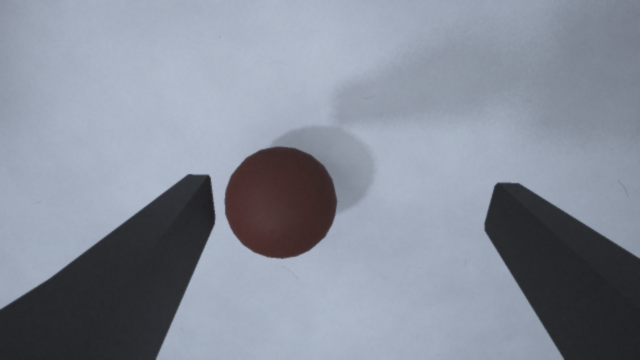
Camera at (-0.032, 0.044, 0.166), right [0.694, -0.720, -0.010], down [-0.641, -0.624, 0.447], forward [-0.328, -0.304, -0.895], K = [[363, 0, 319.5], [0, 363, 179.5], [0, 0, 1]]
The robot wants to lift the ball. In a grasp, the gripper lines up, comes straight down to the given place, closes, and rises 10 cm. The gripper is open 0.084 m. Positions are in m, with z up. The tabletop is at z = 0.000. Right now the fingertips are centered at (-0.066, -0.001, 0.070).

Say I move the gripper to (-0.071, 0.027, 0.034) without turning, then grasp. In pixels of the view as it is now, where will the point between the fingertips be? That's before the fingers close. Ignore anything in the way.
(282, 119)

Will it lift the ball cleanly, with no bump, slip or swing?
No.

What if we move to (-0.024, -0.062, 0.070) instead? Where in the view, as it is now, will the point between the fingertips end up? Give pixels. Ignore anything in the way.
(580, 236)

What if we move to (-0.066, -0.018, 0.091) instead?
(402, 280)

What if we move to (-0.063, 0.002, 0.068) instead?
(350, 186)

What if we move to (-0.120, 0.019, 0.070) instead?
(195, 266)

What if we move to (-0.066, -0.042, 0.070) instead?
(435, 275)

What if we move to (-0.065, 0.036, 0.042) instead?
(273, 94)

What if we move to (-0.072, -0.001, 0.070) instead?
(336, 214)
